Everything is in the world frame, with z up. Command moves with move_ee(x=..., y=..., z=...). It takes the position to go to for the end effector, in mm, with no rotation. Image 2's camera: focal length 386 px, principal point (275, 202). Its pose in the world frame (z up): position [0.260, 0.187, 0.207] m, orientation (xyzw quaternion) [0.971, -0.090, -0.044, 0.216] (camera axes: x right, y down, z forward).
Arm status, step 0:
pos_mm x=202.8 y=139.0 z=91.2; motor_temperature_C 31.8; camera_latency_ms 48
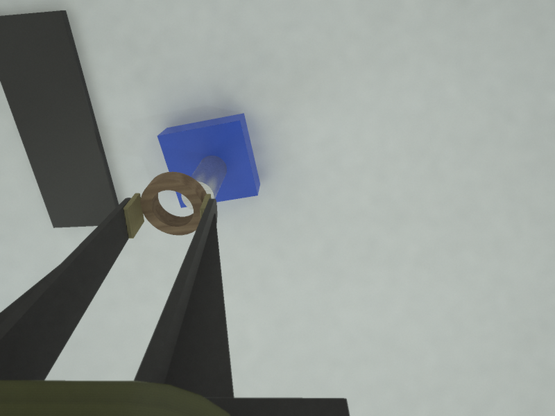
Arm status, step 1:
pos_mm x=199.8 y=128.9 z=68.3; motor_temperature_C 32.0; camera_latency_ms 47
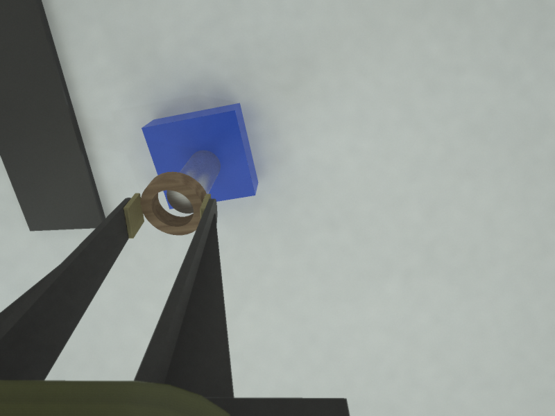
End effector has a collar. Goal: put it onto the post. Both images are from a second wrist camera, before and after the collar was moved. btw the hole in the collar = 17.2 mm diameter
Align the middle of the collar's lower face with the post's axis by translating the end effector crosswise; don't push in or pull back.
move_ee(x=201.1, y=127.5, z=68.3)
